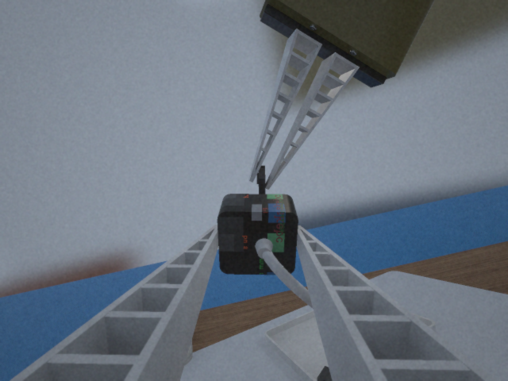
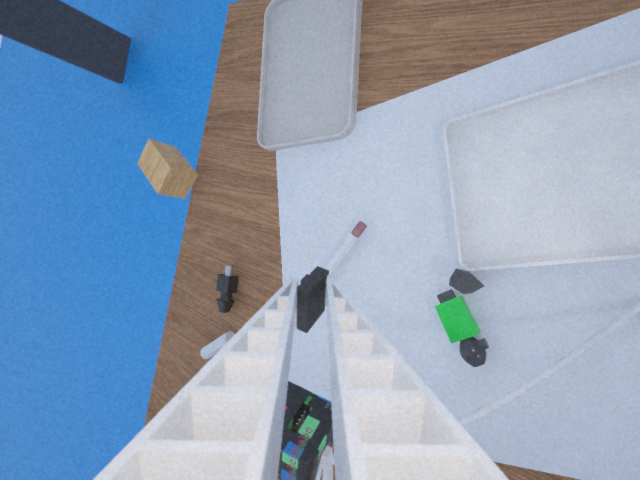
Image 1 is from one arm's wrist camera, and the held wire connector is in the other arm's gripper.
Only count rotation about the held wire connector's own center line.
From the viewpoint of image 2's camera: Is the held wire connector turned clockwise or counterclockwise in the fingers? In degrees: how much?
Clockwise, 29°

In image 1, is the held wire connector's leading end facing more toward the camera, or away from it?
Toward

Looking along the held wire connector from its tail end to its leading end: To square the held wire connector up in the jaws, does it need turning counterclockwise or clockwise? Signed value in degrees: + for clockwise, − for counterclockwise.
-29

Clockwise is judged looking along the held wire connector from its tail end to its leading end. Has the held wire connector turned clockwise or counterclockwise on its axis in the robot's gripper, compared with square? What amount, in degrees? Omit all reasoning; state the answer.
Clockwise, 29°

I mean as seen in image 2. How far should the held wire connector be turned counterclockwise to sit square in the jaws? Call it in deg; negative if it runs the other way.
29
